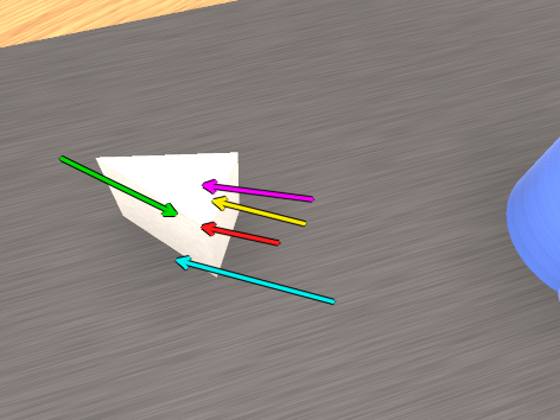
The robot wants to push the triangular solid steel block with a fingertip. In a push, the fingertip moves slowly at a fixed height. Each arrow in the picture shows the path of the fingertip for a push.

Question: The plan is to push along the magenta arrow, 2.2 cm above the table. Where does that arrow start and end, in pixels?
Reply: From (311, 199) to (204, 185)

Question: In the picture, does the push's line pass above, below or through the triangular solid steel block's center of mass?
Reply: Above it

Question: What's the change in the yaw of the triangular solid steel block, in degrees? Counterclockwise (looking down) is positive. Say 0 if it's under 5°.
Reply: 45
